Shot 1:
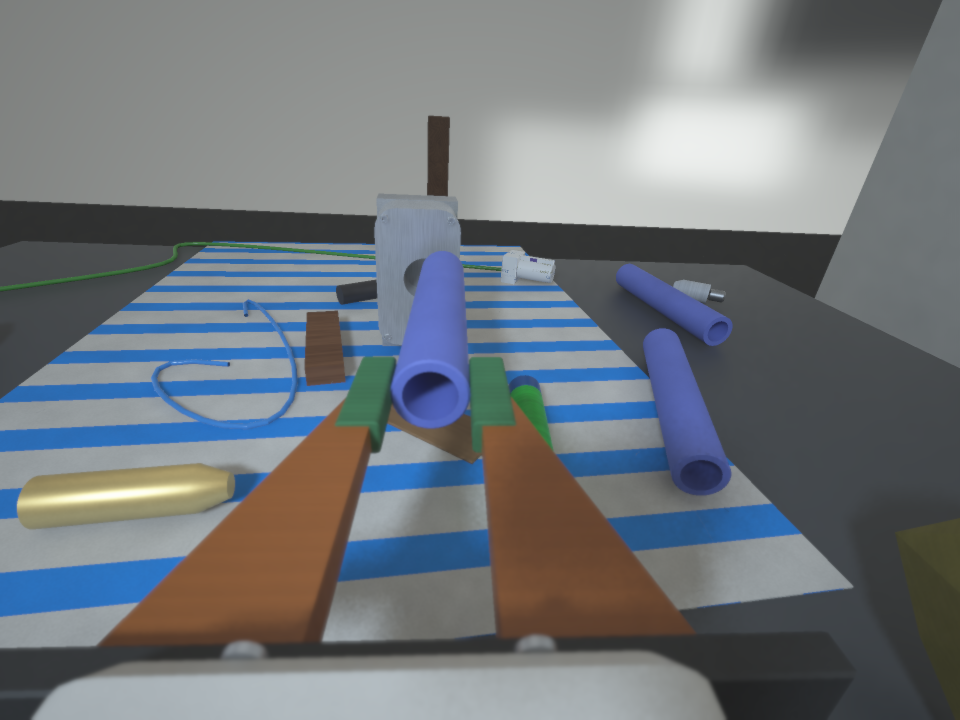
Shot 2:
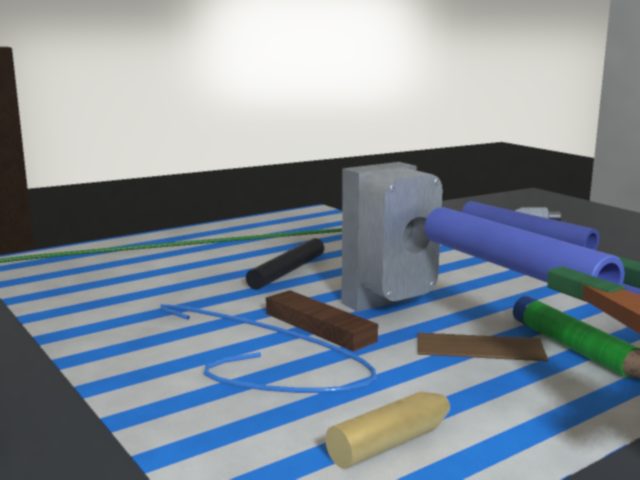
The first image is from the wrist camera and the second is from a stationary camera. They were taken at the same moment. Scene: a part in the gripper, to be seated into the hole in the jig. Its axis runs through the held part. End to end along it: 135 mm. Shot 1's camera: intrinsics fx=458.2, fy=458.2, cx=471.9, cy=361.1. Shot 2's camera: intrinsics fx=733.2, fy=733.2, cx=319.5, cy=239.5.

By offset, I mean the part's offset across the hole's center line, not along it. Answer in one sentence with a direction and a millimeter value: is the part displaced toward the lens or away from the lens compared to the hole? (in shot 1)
It is displaced 6 mm toward the lens.
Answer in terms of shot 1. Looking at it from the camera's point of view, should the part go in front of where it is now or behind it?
behind
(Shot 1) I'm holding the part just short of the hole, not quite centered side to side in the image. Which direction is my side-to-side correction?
Leftward.
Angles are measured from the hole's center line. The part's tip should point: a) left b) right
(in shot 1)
a
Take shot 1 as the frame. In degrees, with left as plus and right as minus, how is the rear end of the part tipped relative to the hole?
+4°
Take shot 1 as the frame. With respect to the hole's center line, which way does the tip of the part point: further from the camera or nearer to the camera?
further
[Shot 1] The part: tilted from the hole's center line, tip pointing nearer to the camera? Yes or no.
no
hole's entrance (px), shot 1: [424, 279]
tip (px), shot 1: [442, 272]
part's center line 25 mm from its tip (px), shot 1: [441, 285]
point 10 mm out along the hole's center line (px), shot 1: [425, 284]
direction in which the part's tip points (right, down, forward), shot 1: [-0.03, -0.44, 0.90]
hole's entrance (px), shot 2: [417, 235]
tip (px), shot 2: [439, 225]
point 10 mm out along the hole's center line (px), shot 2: [427, 238]
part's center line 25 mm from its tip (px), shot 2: [464, 232]
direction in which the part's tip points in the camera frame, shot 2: [-0.47, -0.21, 0.86]
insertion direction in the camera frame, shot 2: [-0.54, -0.23, 0.81]
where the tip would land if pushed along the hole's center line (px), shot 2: [429, 221]
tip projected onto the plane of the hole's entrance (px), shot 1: [441, 266]
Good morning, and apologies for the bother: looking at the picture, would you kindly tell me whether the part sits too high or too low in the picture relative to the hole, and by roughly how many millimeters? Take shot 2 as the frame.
Too high, by 11 mm
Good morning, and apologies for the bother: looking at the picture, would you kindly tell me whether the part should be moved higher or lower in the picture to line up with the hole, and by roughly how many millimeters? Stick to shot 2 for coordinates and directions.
Lower, by 11 mm
